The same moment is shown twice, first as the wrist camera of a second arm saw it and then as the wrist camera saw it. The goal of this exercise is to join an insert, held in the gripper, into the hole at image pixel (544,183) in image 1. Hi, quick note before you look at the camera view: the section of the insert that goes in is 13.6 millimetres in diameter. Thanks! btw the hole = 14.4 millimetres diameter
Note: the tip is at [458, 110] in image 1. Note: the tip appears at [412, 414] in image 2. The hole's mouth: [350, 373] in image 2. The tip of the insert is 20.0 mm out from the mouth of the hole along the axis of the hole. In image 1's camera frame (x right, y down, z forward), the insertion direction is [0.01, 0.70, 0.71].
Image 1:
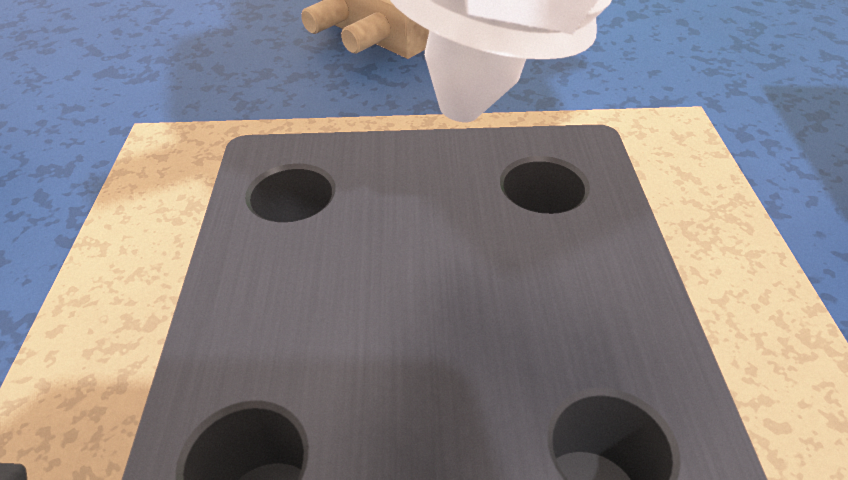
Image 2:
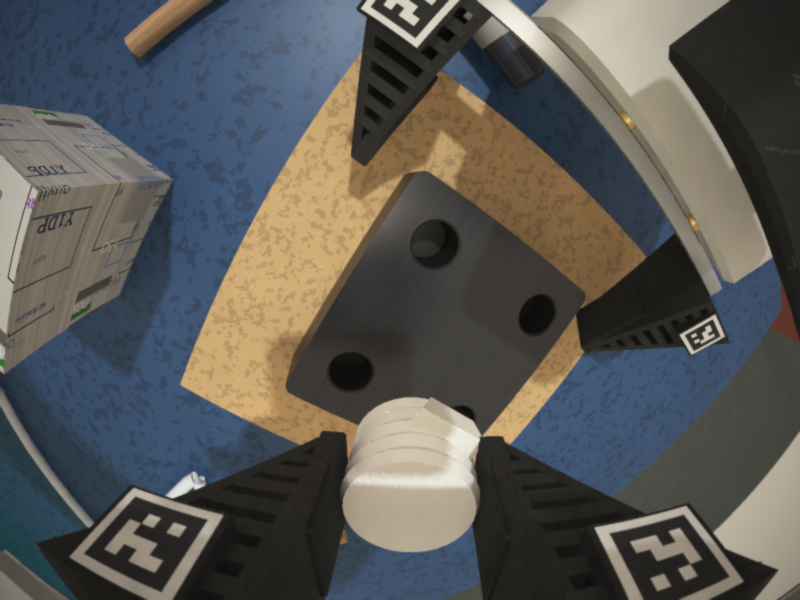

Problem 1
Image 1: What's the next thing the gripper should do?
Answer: Swing the insert's tail end 12° to the left and 3° nearer to the camera, pivoting on its tip. Shift the insert 15 mm to the right and 9 mm further from the camera. Then slide it straight in.
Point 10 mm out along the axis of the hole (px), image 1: [551, 137]
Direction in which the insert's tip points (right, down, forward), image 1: [-0.21, 0.70, 0.68]
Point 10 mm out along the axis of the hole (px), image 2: [351, 389]
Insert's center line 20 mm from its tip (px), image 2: [411, 454]
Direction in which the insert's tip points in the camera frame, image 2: [0.05, -0.21, 0.98]
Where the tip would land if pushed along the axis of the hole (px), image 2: [402, 379]
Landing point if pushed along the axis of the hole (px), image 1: [455, 211]
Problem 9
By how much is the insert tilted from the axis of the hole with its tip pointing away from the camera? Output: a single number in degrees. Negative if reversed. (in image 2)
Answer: 8
